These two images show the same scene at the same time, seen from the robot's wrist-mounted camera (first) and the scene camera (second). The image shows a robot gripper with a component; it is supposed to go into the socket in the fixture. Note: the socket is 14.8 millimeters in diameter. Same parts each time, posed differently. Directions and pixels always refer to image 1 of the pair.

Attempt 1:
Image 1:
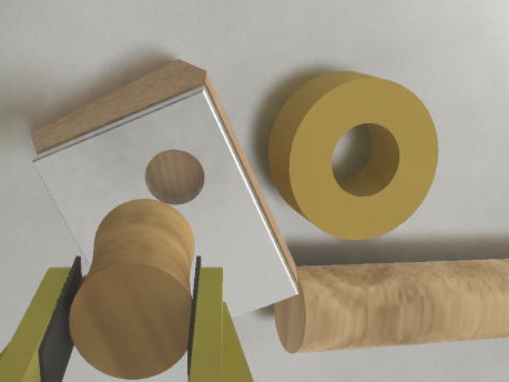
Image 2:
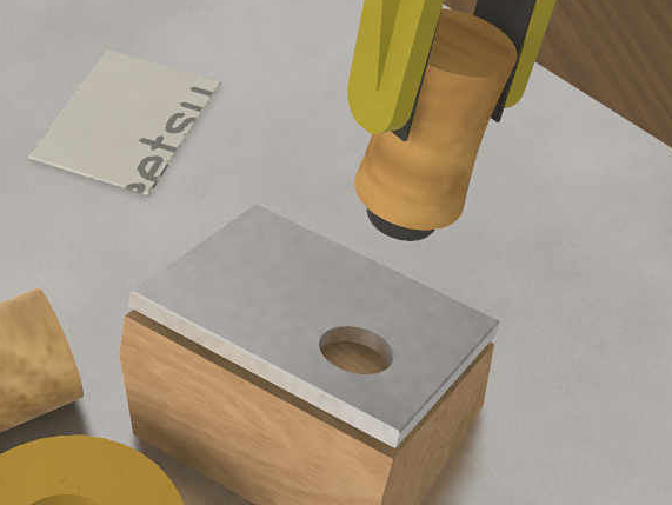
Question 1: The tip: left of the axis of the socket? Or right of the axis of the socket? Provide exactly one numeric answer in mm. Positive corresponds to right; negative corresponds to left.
-3.6
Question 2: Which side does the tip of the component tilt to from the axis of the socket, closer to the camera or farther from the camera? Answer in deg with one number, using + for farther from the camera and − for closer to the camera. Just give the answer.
7
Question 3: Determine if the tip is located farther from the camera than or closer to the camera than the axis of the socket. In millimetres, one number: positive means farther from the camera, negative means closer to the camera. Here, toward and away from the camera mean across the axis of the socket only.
1.9
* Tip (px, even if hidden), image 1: (146, 236)
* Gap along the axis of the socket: 29.0 mm

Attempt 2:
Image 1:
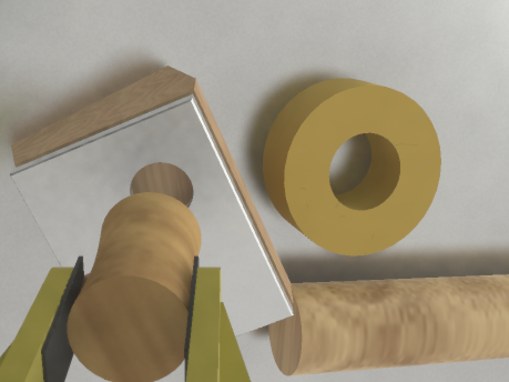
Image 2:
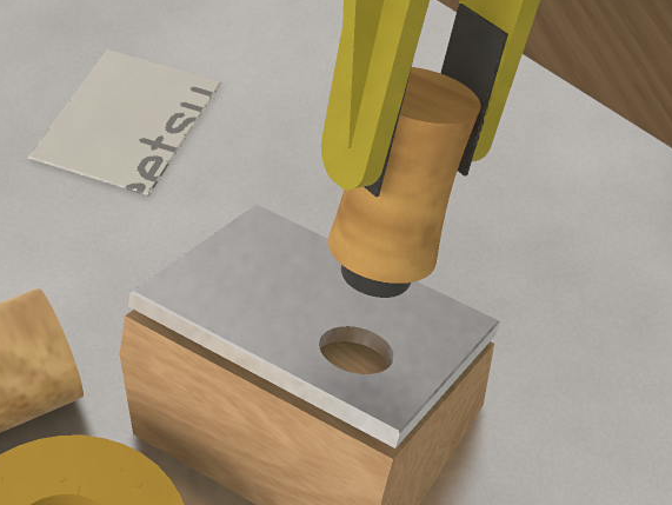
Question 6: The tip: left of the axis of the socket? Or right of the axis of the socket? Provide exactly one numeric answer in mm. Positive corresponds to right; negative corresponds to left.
0.0
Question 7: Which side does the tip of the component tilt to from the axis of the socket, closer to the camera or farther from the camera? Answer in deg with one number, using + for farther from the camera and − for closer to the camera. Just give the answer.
0
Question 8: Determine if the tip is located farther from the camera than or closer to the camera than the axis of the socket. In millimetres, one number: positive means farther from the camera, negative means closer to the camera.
0.0
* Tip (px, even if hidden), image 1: (154, 225)
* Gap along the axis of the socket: 17.3 mm

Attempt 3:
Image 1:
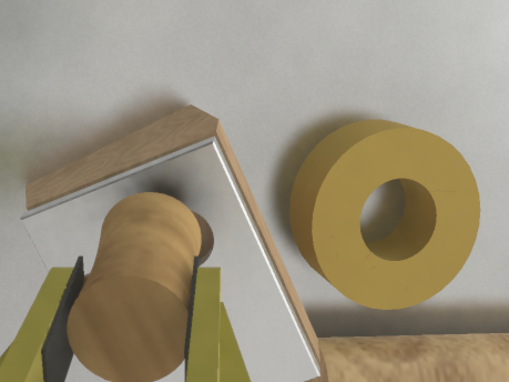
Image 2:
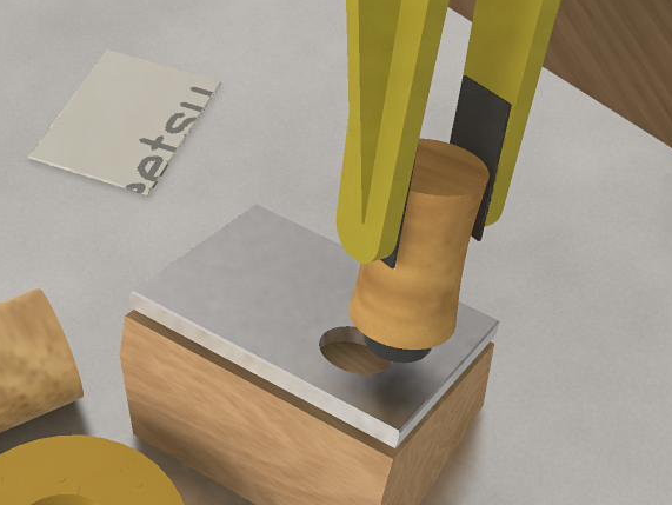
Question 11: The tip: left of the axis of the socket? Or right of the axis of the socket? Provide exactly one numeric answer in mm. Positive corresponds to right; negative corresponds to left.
-6.3
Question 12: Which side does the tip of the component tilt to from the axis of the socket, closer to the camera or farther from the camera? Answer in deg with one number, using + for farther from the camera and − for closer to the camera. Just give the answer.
-2
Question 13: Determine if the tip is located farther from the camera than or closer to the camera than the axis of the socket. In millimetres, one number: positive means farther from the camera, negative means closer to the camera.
-3.5
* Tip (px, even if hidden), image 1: (154, 225)
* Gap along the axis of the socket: 4.1 mm

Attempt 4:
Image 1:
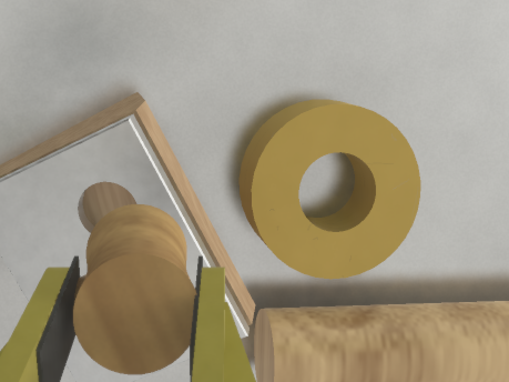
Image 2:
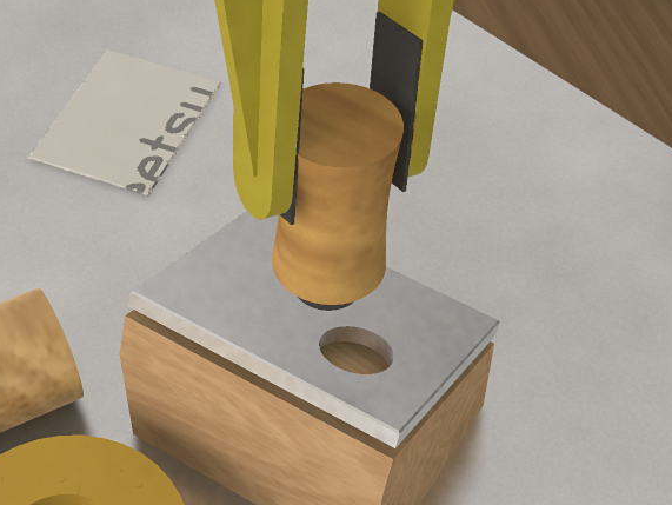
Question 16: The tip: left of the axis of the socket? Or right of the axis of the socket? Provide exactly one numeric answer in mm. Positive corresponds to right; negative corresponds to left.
11.6
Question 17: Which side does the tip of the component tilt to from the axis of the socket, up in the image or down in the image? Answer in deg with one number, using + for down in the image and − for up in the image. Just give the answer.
7
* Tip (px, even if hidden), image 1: (136, 244)
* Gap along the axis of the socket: 18.8 mm

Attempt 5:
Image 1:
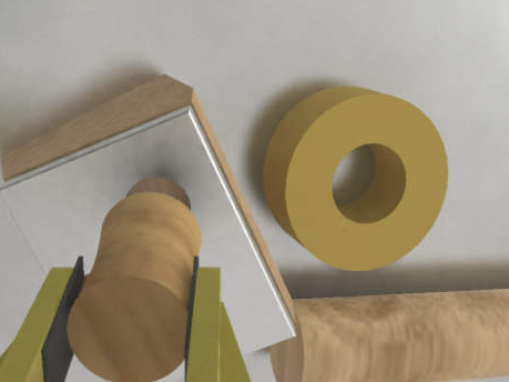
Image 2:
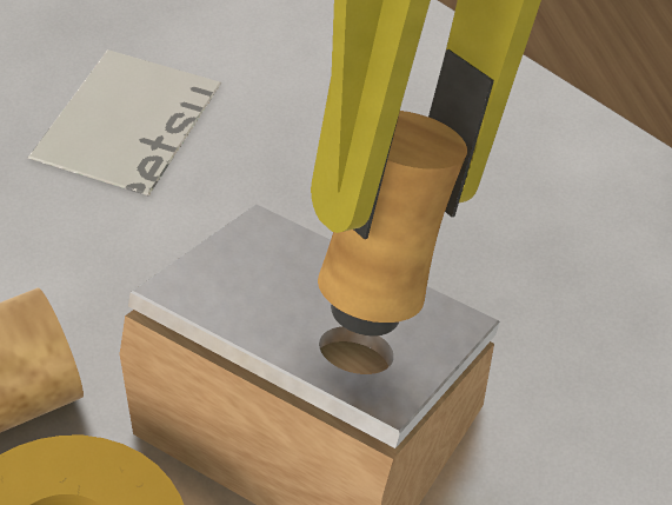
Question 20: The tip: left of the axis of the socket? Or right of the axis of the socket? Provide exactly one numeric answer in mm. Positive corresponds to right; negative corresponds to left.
0.1
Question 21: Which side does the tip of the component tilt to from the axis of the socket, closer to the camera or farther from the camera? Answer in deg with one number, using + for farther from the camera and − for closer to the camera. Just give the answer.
0
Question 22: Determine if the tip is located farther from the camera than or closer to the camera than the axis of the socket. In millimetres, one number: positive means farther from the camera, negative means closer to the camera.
0.1
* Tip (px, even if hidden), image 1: (154, 225)
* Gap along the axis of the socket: 8.3 mm
